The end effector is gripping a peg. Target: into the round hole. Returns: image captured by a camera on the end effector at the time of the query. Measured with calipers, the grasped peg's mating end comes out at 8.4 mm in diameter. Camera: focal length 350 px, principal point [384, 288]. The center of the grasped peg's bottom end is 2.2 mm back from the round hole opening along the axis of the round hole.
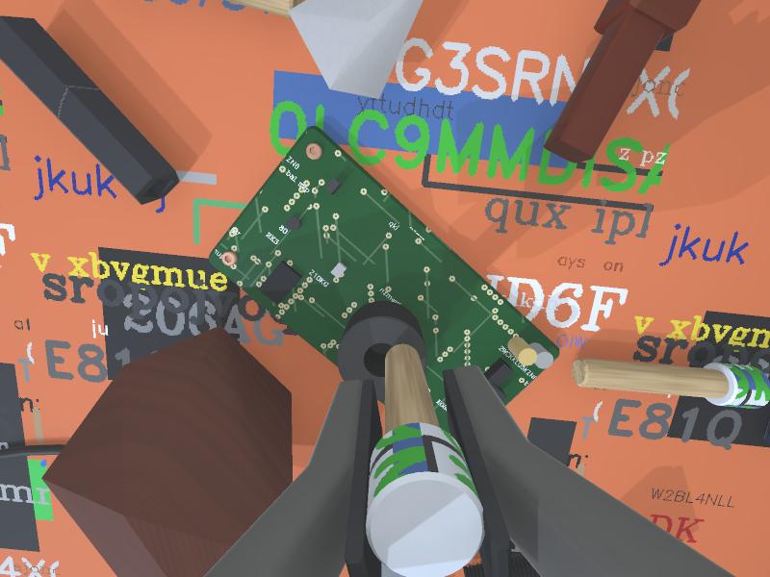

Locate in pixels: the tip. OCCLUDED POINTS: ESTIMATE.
[402, 359]
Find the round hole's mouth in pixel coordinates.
[381, 360]
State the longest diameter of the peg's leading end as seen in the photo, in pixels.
28
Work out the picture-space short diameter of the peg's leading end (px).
27
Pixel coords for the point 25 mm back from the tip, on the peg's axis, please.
[409, 408]
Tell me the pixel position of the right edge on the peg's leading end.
[416, 359]
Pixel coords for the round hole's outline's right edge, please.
[400, 360]
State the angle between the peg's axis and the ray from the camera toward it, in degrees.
20
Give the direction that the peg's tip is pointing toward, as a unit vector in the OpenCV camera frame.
[0.00, -0.14, 0.99]
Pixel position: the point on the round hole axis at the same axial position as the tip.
[381, 364]
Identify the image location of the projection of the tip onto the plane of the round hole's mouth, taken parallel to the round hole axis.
[402, 356]
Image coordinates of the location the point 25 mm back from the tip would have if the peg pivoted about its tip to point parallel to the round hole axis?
[406, 419]
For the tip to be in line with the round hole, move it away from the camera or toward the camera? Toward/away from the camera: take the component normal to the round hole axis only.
Away
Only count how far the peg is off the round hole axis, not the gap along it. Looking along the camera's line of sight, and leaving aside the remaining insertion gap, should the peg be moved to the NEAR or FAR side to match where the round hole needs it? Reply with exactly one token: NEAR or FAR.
FAR
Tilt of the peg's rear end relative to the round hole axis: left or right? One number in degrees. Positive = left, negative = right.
-1
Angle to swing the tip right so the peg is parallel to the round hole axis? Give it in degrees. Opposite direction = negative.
1
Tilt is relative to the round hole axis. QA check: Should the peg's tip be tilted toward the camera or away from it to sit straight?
The tip should be tilted 5° toward the camera.
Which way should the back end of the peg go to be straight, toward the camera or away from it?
Away from the camera, by 5°.
